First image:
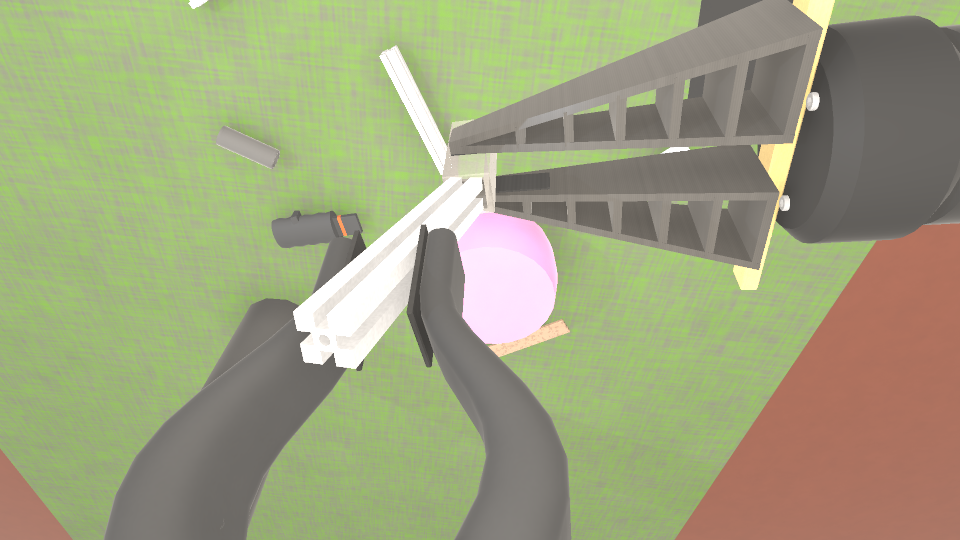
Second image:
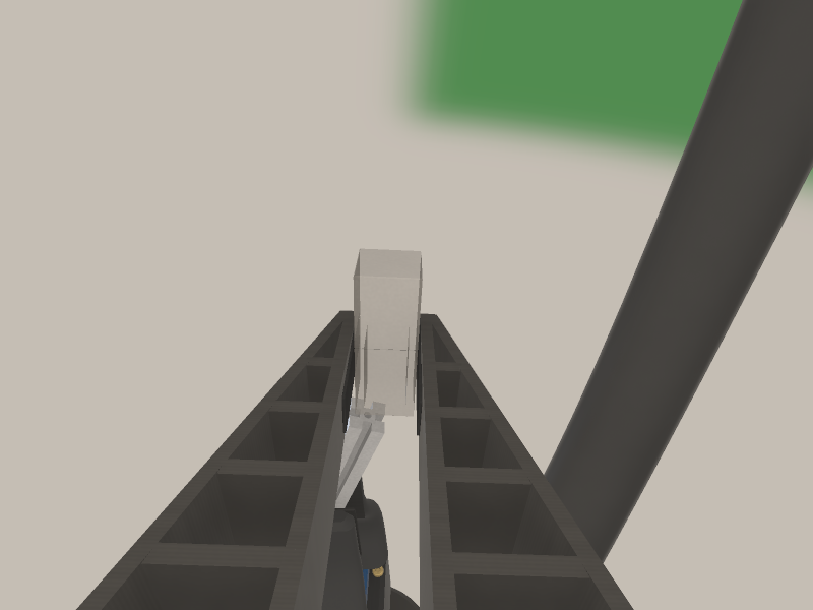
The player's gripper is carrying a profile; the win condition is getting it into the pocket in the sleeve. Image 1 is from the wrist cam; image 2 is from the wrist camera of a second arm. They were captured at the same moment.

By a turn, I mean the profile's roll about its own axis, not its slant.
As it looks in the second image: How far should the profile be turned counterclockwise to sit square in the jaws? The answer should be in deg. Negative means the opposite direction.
-4.2

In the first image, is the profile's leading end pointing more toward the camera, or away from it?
Away

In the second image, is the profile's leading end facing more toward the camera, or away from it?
Toward
